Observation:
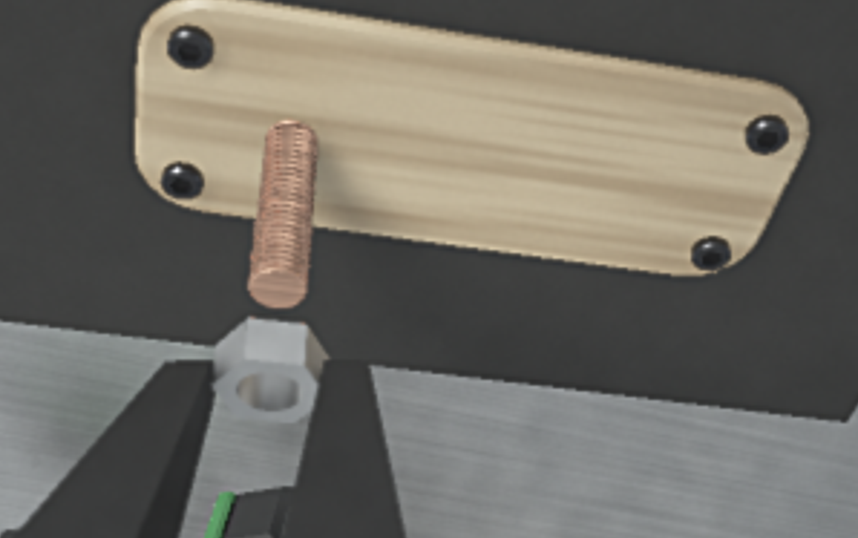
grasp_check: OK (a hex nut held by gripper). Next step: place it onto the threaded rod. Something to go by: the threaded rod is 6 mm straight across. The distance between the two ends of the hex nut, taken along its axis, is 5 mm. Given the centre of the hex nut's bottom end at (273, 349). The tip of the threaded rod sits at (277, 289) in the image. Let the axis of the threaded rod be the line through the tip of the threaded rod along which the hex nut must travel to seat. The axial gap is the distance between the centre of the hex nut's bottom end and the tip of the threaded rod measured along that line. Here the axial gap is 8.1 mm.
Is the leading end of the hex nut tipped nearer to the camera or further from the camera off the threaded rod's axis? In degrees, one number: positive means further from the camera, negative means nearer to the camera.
-3
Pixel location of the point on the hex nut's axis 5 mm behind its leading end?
(269, 391)
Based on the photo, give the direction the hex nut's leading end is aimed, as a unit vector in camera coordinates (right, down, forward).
[-0.01, -0.82, 0.58]
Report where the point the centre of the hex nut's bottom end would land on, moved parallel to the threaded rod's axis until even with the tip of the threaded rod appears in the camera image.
(278, 289)
